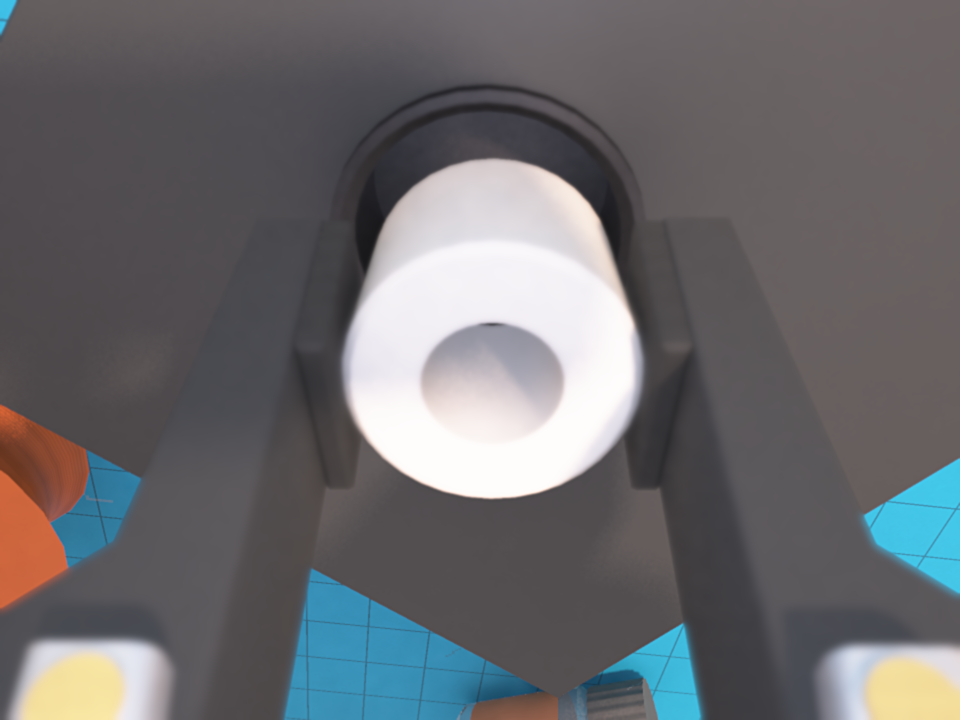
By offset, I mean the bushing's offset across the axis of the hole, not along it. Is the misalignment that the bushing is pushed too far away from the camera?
No

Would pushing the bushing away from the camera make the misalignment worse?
No

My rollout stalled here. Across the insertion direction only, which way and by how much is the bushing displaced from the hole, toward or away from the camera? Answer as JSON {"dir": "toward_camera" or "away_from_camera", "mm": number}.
{"dir": "toward_camera", "mm": 0.8}

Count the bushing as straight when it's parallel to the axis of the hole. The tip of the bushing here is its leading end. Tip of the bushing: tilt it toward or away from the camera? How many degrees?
Toward, 6°

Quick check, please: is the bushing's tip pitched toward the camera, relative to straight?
No

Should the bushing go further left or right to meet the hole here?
left
